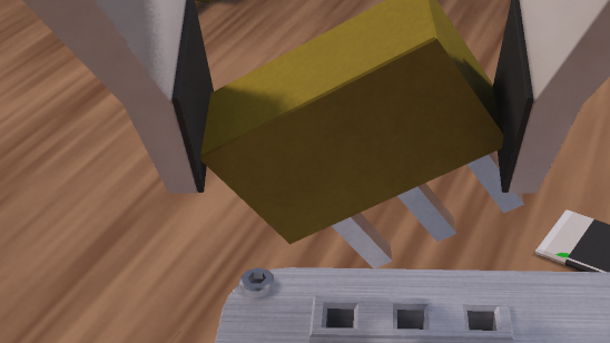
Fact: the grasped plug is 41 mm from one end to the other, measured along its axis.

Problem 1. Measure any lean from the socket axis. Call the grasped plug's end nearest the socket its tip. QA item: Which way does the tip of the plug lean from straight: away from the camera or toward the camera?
The tip leans 17° away from the camera.
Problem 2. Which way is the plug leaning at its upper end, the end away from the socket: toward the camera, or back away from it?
Toward the camera
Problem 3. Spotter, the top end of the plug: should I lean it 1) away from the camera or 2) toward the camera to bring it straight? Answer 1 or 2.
1
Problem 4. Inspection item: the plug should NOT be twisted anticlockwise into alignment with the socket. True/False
True
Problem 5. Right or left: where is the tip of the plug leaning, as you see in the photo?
right
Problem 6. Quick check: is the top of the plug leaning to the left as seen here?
Yes.
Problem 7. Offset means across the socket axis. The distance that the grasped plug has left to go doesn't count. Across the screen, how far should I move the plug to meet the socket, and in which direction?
5.1 mm to the left
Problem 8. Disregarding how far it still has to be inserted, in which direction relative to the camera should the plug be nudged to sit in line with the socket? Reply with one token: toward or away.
toward
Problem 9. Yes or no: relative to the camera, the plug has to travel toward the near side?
Yes
